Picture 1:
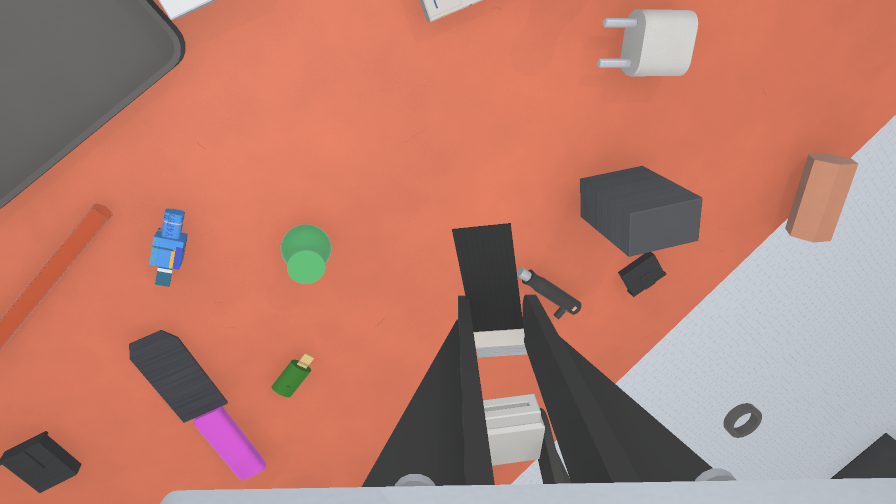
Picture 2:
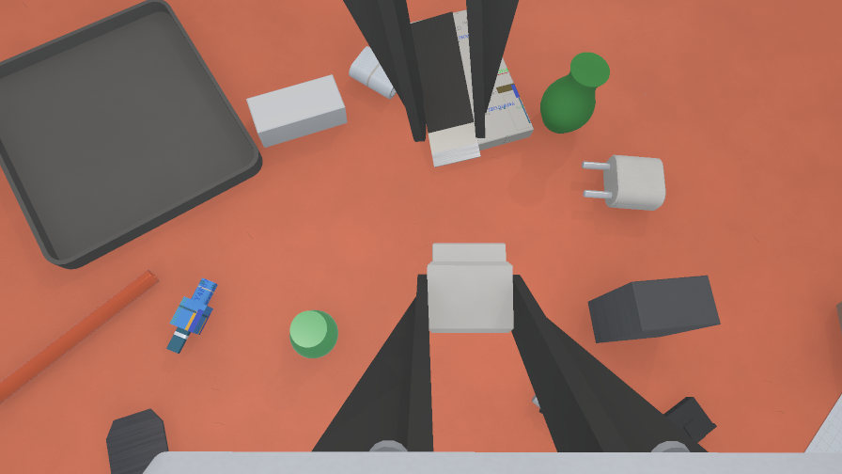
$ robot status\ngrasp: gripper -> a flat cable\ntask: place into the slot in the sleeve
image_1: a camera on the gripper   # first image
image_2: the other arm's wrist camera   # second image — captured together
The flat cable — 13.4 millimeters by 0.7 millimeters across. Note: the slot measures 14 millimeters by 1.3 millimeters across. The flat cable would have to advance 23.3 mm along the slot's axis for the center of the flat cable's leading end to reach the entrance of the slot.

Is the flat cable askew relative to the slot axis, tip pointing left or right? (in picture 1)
right
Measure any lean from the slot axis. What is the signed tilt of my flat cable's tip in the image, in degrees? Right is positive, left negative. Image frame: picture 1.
10°
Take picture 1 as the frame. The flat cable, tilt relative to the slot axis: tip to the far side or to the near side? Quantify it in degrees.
2 degrees to the far side
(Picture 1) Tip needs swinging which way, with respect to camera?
Toward the camera.
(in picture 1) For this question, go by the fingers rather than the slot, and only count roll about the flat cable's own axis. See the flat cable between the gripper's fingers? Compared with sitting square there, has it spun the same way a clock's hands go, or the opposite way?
It has spun the same way as a clock's hands, by 5°.
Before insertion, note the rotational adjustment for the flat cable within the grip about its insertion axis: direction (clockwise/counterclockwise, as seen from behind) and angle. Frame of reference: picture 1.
Counterclockwise, 5°
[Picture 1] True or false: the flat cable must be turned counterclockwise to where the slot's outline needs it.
True
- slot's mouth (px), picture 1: [506, 406]
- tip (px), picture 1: [502, 355]
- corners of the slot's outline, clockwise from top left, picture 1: [483, 407], [528, 401], [529, 404], [483, 410]
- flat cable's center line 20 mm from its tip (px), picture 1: [493, 302]
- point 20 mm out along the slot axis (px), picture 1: [511, 361]
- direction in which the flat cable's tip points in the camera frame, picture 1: [0.17, 0.78, 0.60]
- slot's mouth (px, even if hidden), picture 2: [468, 244]
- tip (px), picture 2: [457, 161]
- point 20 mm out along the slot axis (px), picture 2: [467, 173]
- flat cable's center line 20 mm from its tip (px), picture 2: [444, 95]
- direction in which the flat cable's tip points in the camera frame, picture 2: [0.17, 0.98, -0.12]
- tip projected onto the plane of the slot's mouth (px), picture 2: [457, 244]
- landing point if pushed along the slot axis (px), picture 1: [497, 408]
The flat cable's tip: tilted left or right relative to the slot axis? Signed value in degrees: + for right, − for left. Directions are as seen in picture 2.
10
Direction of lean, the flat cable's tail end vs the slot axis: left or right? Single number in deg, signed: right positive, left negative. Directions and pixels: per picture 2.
-10
